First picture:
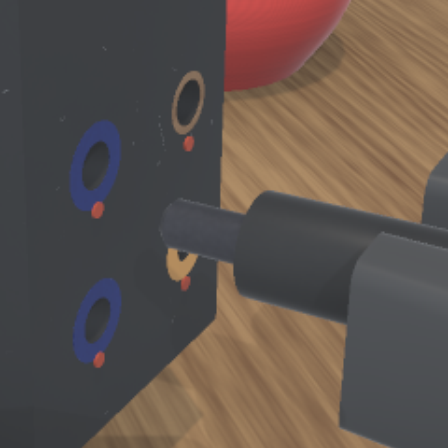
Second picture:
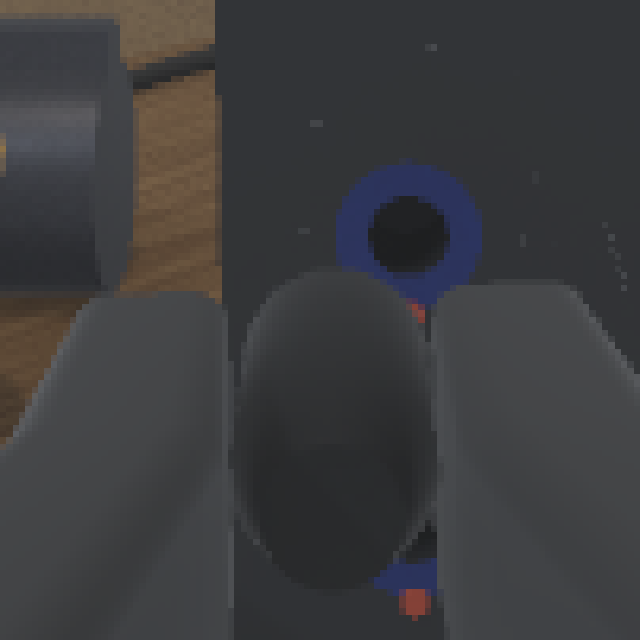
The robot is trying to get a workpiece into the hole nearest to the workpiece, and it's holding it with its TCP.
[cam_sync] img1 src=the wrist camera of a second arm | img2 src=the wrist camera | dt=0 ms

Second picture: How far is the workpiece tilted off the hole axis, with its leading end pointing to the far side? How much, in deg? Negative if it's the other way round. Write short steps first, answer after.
If it were straight, the workpiece would be seen about 18° from end-on
It's seen about 15° from end-on
Its rear end leans 18 - 15 = 3° to the near side, so its leading end points to the far side
Answer: 3
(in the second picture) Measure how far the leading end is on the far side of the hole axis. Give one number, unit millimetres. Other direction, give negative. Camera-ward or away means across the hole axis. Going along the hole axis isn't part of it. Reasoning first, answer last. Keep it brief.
The second picture: leading end at (337, 312), hole at (408, 236)
The first picture: leading end at (168, 221), hole at (95, 165)
Let g be the gap along the axis, d the offset away from the second picture's camera, and s the offset to the right in the second picture
s ≈ -5.2 mm
In the second picture it looks 4.5 mm out along the axis: 0.28 g + 0.96 d + 0.05 s = 4.5
In the first picture it looks 9.3 mm out along the axis: 0.87 g + 0.26 d + 0.42 s = 9.3
Solving: g = 12.8 mm, d = 1.2 mm
Answer: 1.2
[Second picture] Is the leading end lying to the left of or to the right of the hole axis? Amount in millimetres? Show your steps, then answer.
Leading end at (337, 312), hole at (408, 236)
Gap along the axis ≈ 12.9 mm
Pushed straight in, it lands at (338, 255)
Its miss has a component of 71.0 px left
Scale that way ≈ 13.57 px/mm
Offset = 71.0 / 13.57 = 5.2 mm
Answer: Left, 5.2 mm
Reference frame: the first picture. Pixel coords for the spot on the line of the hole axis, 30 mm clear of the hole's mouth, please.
(333, 231)
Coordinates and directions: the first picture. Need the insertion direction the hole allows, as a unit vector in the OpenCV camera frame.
[-0.84, -0.23, 0.48]
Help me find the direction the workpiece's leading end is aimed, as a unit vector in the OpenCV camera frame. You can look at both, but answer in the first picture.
[-0.84, -0.19, 0.50]
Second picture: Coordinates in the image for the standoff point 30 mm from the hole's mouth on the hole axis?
(421, 379)
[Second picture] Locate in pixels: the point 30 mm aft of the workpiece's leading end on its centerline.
(333, 464)
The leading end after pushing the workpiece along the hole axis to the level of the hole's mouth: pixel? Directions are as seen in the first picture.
(70, 193)
